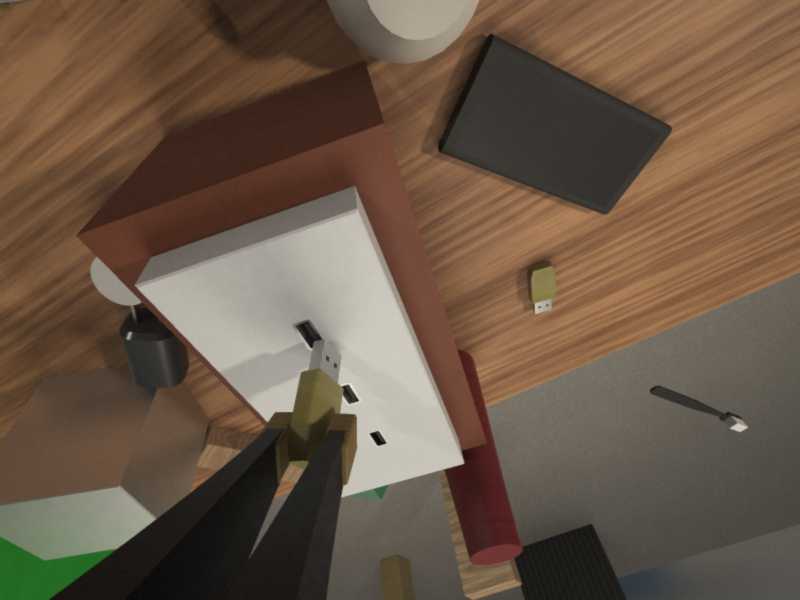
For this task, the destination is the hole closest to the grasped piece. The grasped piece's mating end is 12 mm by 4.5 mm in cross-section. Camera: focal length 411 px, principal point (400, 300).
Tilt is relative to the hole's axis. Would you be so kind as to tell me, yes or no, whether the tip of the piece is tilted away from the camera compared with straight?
No
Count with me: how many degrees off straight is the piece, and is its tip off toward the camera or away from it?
14 degrees, toward the camera.
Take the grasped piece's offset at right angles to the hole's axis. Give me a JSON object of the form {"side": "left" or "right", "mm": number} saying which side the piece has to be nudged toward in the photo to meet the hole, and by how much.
{"side": "left", "mm": 6.5}
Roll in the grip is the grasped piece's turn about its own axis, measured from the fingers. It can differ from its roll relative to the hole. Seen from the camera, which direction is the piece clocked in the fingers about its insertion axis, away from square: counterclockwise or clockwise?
counterclockwise
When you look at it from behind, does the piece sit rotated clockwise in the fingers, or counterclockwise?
counterclockwise
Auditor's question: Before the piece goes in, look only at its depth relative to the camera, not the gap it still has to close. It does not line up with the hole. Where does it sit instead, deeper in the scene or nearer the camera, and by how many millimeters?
Deeper in the scene, 5.0 mm
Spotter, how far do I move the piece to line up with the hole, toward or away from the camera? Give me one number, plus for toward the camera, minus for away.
+5.0 mm
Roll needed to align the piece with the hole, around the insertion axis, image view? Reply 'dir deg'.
cw 6
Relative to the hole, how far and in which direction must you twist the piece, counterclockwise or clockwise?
Twist it 6° clockwise.
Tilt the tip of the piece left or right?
Left
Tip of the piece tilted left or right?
Right
